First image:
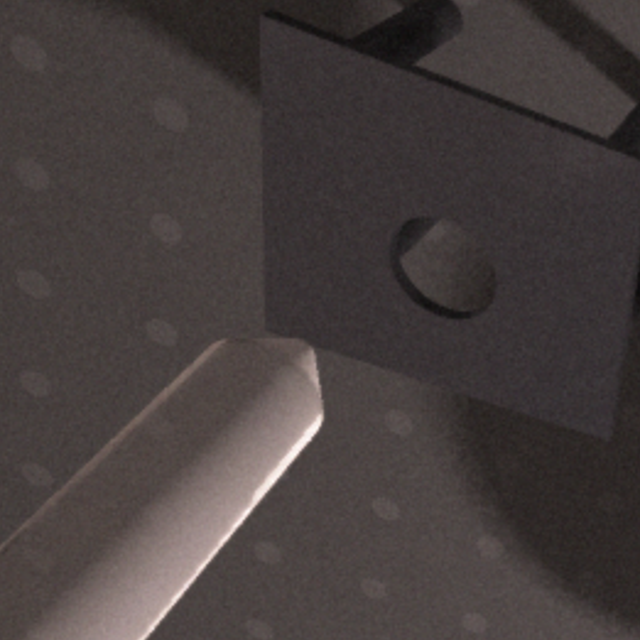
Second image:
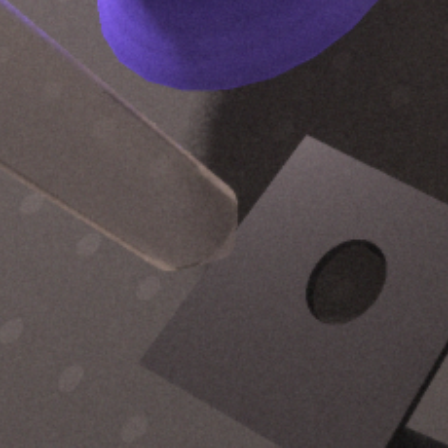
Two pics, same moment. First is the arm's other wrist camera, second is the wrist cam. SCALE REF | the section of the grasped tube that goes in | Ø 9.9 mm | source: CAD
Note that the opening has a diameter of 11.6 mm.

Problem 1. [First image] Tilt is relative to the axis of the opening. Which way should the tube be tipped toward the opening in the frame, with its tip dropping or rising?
dropping
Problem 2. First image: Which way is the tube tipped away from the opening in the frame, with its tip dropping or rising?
rising
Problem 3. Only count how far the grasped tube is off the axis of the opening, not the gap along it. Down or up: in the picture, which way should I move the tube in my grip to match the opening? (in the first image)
down
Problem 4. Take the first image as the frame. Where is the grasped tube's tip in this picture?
(299, 351)
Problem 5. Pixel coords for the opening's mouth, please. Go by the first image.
(443, 269)
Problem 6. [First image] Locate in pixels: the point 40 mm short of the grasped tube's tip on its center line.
(91, 576)
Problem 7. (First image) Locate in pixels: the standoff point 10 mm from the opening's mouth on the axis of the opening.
(414, 298)
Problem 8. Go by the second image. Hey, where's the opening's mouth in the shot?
(346, 281)
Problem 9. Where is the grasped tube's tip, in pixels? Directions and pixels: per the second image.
(223, 247)
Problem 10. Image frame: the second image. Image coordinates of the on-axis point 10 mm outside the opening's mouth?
(321, 264)
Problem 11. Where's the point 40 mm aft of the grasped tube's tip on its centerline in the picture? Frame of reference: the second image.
(45, 117)
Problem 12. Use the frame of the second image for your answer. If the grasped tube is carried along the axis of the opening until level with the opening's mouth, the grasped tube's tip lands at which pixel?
(337, 314)
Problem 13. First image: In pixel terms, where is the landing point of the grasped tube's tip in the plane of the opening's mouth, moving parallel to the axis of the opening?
(428, 228)
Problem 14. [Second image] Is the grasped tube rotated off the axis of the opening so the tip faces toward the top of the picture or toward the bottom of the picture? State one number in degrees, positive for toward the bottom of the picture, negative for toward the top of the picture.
2
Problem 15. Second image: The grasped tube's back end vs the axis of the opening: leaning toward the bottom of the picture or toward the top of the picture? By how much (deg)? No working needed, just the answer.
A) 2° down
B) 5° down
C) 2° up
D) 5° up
C
